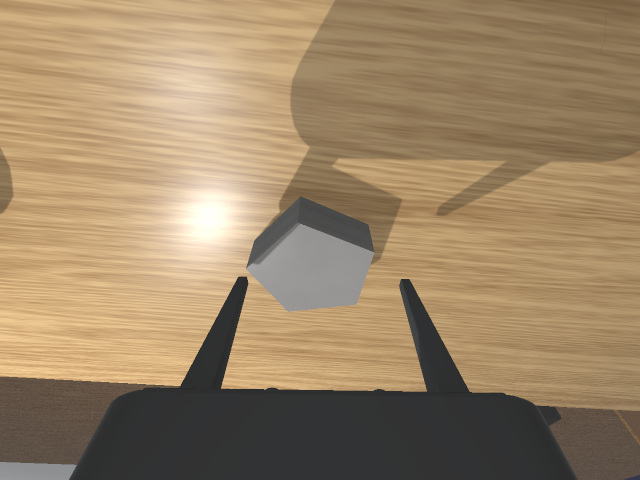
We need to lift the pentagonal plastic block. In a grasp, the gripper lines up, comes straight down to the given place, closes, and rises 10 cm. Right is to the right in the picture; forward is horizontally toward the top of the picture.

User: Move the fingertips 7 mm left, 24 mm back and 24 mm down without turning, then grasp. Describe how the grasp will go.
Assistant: It's held firmly, and lifts cleanly.

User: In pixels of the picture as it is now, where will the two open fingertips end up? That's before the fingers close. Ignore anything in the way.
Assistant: [250, 277] and [374, 279]
